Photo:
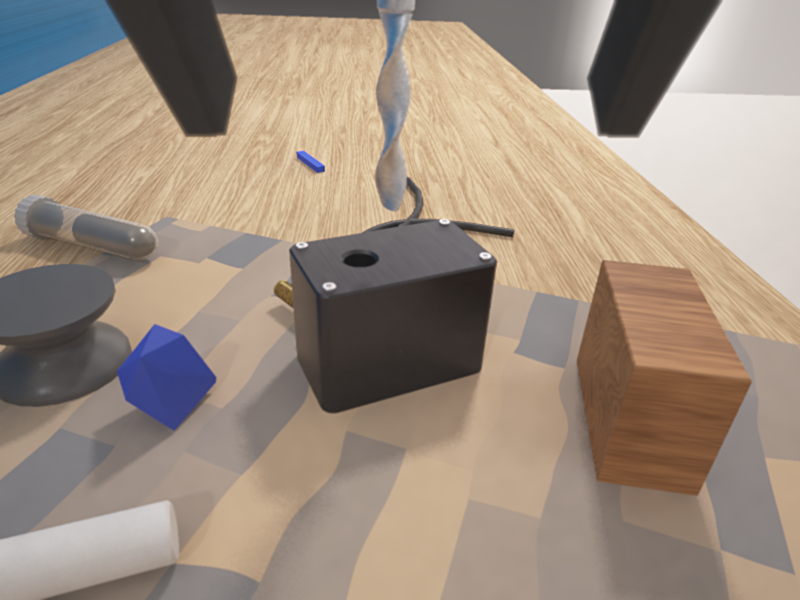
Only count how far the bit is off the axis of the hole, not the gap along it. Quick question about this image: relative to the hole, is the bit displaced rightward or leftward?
It's displaced rightward.
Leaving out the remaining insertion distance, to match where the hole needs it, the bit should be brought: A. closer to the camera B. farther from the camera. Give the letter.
B
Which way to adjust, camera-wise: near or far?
Far.
